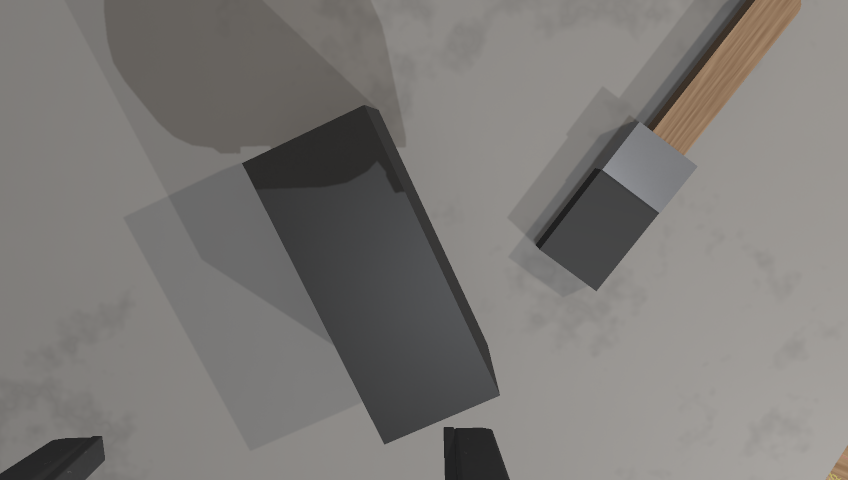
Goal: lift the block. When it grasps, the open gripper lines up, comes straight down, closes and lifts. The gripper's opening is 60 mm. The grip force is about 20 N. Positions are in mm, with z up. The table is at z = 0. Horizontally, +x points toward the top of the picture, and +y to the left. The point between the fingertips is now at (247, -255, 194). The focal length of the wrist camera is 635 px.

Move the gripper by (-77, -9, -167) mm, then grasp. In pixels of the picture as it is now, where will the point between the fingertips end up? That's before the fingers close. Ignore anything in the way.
(391, 423)

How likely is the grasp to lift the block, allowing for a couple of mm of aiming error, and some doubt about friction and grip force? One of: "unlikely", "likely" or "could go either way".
unlikely
